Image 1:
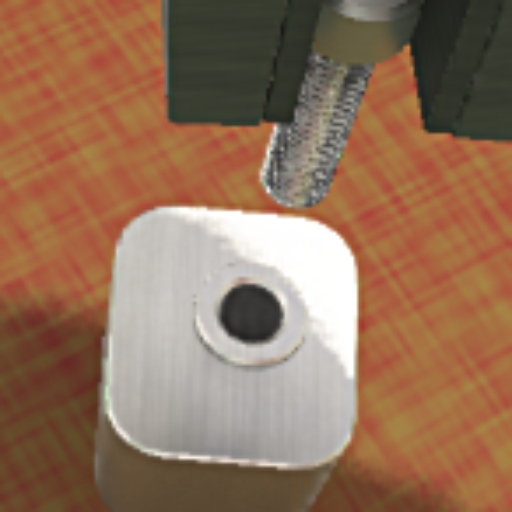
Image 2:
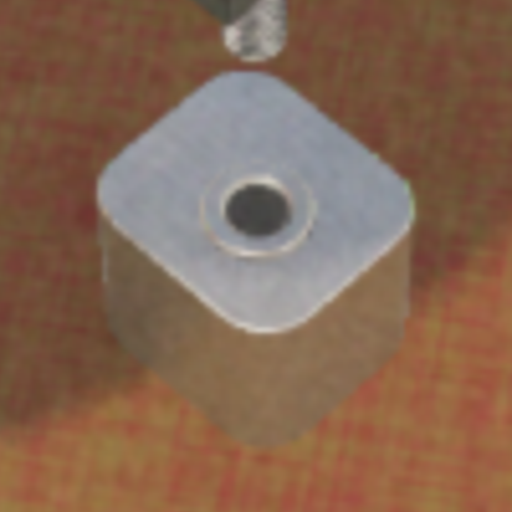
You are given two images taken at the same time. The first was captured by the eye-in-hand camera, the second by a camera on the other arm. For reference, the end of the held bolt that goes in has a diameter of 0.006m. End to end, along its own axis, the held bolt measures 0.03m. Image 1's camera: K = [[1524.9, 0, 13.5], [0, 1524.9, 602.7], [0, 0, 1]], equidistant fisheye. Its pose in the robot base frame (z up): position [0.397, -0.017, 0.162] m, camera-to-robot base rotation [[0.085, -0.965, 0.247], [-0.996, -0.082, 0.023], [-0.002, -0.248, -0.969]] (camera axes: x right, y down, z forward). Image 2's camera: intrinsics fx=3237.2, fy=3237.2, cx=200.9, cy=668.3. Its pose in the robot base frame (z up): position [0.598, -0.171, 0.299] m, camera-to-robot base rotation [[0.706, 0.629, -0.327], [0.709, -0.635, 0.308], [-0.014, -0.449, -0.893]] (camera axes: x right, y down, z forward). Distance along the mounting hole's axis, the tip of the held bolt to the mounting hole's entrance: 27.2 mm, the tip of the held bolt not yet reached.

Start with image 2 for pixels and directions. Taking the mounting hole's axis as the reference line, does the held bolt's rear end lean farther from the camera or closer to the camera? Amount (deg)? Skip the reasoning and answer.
0°
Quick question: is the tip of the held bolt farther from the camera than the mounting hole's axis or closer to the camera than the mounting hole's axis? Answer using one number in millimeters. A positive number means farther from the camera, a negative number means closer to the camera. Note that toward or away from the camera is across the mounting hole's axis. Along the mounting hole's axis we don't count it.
0.5
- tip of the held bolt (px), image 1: x=295, y=180
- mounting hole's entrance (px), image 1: x=252, y=310
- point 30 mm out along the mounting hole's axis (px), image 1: x=302, y=157
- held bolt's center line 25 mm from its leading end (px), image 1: x=352, y=4
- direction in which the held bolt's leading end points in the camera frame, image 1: [0.00, 0.25, 0.97]
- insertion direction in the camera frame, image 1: [0.00, 0.25, 0.97]
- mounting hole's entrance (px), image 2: x=257, y=206
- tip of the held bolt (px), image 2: x=254, y=36
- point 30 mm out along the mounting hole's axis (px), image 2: x=258, y=22
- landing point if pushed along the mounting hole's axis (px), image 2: x=254, y=202
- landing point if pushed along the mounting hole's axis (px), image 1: x=250, y=316
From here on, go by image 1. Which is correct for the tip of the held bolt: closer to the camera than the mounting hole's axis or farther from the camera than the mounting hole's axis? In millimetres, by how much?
closer, 0.6 mm
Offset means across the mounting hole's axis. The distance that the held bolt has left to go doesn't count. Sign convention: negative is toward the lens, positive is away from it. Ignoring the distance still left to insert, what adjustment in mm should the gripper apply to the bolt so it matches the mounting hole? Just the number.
0.6
